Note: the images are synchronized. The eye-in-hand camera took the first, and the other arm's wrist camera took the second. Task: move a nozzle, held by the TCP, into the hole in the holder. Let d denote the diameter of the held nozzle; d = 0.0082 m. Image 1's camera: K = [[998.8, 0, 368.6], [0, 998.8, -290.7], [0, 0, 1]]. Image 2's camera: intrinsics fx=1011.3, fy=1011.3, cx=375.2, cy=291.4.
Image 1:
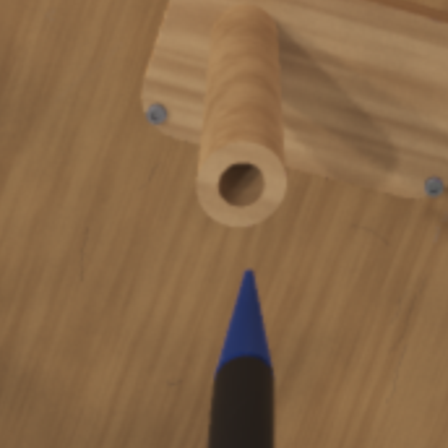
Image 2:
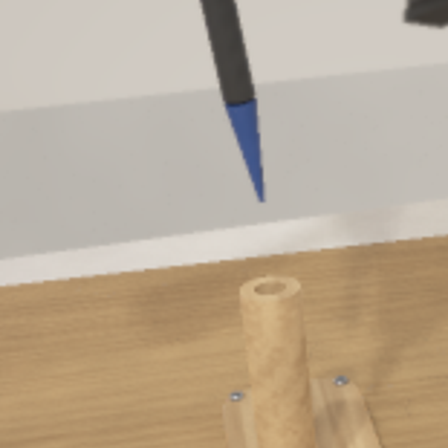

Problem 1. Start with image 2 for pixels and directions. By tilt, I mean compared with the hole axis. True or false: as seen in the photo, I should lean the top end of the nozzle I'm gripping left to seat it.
False

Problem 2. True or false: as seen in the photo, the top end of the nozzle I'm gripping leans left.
True

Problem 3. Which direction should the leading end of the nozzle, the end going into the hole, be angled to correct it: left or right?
left

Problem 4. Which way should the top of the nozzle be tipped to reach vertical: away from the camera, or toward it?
away

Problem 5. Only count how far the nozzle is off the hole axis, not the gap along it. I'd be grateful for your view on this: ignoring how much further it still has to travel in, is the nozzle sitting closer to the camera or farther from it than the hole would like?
farther

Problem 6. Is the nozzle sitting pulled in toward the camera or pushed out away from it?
Pushed out away from the camera, 1.7 mm.
